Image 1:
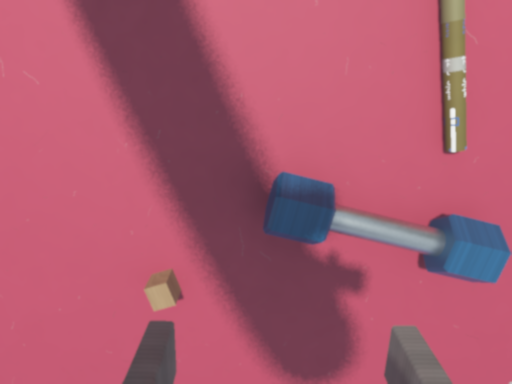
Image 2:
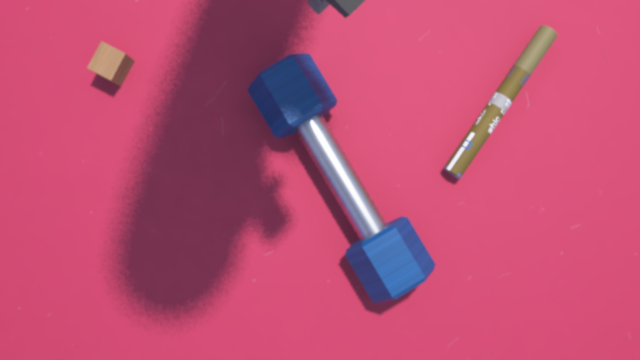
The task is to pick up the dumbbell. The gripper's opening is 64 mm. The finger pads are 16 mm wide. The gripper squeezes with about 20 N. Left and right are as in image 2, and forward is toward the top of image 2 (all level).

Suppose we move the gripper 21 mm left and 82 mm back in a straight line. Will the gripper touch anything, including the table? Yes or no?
No
